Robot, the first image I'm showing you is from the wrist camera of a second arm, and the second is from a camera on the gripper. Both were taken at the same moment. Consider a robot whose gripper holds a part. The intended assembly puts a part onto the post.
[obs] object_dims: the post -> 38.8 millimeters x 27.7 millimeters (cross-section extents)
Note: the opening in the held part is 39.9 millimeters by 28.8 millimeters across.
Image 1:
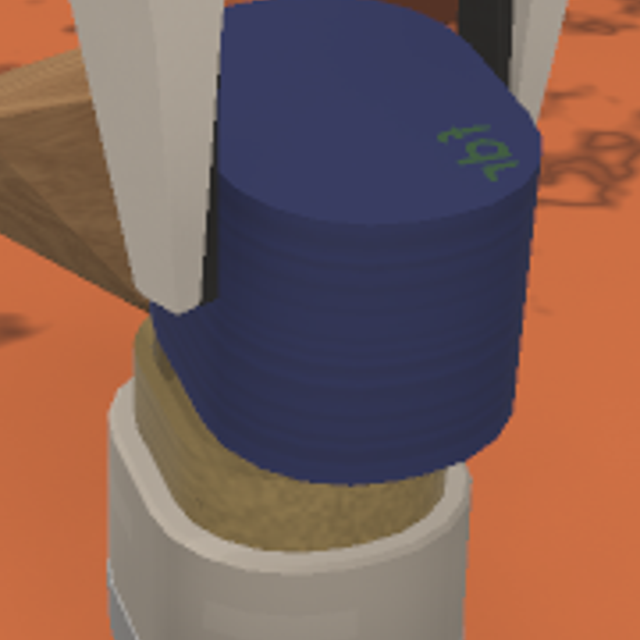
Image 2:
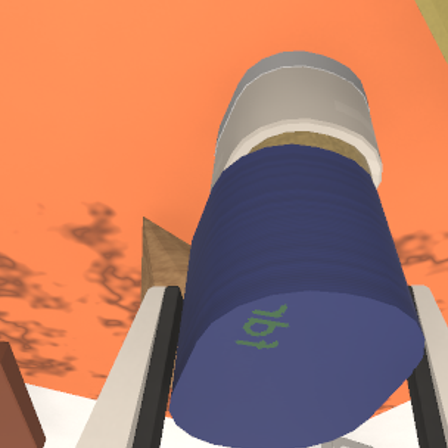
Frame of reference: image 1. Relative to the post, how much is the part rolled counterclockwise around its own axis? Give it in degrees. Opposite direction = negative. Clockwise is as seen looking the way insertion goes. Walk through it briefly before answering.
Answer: Across its leading end, its midline runs from [178, 380] to [474, 322]
Matched to the post, that would run from [176, 377] to [476, 325]
So it's rolled about 2° counterclockwise
Answer: 2
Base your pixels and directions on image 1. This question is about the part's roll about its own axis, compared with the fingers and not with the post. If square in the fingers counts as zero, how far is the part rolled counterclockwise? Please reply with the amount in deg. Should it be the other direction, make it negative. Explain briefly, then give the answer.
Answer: Across its leading end, its midline runs from [178, 380] to [474, 322]
Square in the fingers, that would run from [207, 412] to [442, 294]
So it's rolled about 21° clockwise
Answer: -21
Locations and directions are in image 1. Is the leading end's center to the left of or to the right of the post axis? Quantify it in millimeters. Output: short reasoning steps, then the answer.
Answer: Leading end at [330, 350], post at [289, 373]
Gap along the axis ≈ 3.2 mm
Pushed straight on, it lands at [329, 378]
Its miss has a component of 39.9 px right
Scale that way ≈ 9.94 px/mm
Offset = 39.9 / 9.94 = 4.0 mm
Answer: 4.0 mm right
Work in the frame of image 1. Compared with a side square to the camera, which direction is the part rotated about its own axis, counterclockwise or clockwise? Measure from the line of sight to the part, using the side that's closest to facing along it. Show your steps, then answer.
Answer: Across its leading end, its midline runs from [178, 380] to [474, 322]
Square to the camera, that would run from [171, 342] to [487, 359]
So it's rolled about 23° counterclockwise
Answer: counterclockwise
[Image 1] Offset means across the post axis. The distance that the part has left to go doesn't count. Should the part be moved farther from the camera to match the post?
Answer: Yes
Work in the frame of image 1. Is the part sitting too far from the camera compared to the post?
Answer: No
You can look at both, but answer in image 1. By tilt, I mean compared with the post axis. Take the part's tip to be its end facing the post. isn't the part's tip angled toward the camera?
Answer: no
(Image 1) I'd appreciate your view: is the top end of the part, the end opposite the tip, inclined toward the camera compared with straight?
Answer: Yes
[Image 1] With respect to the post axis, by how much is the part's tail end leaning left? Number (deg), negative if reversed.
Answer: -1
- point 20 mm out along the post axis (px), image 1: [294, 197]
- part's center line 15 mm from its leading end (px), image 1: [338, 225]
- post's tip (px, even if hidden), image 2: [293, 228]
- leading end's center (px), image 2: [281, 231]
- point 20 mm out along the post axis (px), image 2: [296, 323]
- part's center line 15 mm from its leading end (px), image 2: [286, 298]
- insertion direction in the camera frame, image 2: [-0.02, -0.63, 0.78]
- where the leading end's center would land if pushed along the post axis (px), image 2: [281, 218]
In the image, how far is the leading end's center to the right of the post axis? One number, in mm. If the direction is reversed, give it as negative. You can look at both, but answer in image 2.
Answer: -2.4
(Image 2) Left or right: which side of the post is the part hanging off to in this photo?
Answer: left
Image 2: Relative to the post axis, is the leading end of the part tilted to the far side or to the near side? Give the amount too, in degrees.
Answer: 5° to the far side
